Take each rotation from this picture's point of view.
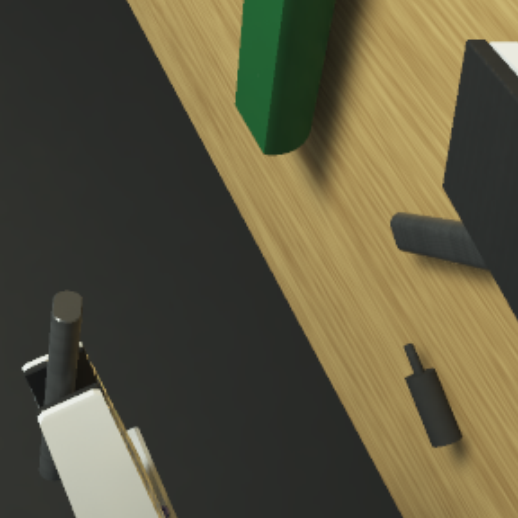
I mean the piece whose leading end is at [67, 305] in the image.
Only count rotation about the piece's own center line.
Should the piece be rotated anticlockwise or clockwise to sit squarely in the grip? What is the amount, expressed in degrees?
Anticlockwise, 17°
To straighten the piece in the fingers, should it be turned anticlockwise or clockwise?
Anticlockwise
